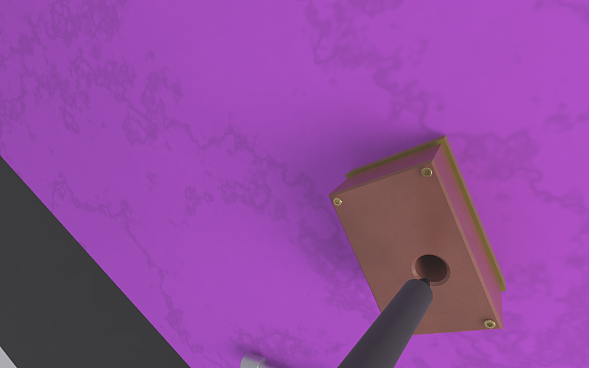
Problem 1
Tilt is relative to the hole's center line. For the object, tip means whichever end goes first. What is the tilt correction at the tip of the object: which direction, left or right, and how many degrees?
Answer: Left, 8°
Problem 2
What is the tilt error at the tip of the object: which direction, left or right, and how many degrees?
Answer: Right, 8°
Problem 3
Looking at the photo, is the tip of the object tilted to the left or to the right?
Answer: To the right.
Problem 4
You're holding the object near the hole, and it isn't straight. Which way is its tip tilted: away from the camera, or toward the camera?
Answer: away
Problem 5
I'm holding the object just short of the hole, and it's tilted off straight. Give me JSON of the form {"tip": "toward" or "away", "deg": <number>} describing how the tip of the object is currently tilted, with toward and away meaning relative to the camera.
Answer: {"tip": "away", "deg": 6}
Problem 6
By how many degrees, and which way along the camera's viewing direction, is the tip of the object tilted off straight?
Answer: 6° away from the camera
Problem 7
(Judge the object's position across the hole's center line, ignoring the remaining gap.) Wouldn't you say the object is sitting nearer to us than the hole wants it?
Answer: Yes
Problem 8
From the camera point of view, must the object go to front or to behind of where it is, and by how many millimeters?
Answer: To behind, 3 mm
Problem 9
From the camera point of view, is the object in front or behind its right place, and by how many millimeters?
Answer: In front, 3 mm
